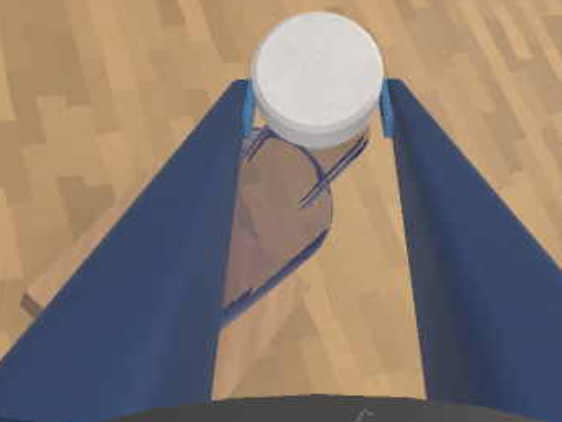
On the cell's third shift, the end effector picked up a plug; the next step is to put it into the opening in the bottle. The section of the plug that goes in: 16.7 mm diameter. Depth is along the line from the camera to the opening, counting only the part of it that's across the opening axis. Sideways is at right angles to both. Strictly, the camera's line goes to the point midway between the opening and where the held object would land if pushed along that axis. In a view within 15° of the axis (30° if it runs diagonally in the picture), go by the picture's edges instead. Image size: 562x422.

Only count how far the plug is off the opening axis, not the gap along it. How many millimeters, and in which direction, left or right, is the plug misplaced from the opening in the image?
1.5 mm, left
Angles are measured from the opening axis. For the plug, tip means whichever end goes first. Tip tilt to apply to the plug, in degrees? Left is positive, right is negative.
+12°
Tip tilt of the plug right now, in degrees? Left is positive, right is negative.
-12°
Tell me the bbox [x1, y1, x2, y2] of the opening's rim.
[290, 84, 364, 155]
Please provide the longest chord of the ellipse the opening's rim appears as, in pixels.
81
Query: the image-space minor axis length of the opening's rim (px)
64
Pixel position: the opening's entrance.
(328, 119)
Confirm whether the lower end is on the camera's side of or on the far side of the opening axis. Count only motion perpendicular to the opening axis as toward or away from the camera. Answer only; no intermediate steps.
camera's side
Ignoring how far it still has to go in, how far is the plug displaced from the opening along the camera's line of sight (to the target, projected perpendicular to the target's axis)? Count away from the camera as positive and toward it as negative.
-5.1 mm
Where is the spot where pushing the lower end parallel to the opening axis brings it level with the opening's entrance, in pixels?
(309, 129)
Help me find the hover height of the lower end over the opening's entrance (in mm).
4.1
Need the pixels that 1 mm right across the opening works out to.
4.7
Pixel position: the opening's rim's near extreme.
(306, 144)
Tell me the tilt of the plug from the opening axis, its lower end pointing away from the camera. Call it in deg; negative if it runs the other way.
23
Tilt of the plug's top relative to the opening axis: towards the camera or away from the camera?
towards
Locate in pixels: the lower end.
(317, 120)
